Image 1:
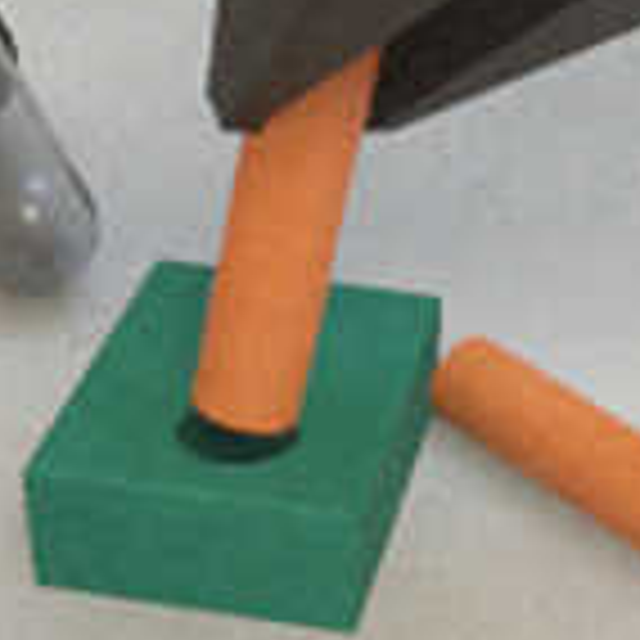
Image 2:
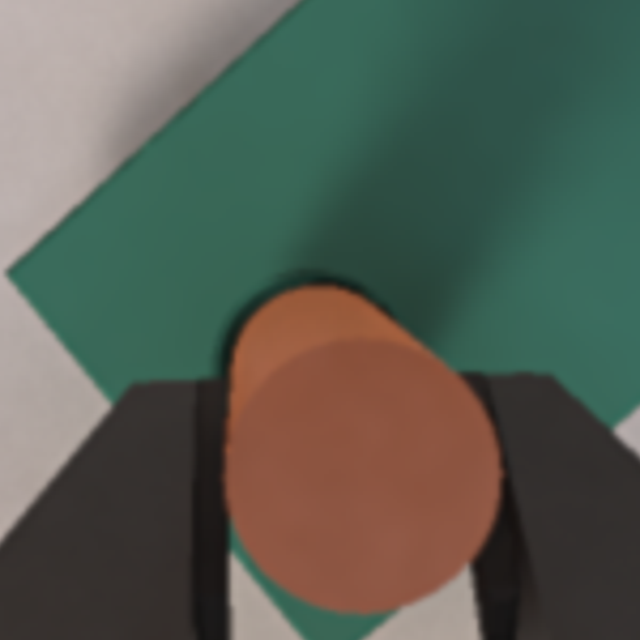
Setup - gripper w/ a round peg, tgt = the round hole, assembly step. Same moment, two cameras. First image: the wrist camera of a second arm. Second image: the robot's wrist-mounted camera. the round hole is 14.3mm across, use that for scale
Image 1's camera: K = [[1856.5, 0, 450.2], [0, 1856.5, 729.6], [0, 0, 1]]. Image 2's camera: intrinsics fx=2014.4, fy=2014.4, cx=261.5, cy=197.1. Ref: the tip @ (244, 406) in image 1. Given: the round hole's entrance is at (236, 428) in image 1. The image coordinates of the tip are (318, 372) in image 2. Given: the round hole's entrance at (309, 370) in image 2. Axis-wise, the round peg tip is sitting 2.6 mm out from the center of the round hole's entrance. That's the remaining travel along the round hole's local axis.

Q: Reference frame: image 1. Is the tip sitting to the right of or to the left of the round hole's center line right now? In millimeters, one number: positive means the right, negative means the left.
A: +1.0
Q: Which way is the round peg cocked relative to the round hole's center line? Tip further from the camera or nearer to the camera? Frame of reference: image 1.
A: nearer
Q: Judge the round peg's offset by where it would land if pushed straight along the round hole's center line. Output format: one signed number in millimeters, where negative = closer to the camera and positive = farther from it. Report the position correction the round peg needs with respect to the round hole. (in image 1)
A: -0.7
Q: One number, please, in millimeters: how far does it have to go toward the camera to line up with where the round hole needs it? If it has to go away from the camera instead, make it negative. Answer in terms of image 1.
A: +0.7 mm
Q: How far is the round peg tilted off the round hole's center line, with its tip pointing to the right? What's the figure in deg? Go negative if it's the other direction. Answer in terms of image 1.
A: -12
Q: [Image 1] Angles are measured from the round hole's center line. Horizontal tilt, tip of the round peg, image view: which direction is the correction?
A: Right
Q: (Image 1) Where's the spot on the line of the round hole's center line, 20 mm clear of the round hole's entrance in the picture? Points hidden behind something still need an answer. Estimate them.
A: (231, 275)
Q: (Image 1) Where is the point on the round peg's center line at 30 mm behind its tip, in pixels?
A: (296, 159)
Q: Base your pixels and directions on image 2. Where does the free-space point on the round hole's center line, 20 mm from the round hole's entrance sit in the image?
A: (244, 390)
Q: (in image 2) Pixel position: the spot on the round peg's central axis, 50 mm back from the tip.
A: (355, 459)
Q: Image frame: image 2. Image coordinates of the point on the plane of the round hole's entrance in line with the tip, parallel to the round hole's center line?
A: (326, 370)
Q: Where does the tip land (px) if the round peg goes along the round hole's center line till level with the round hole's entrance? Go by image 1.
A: (245, 425)
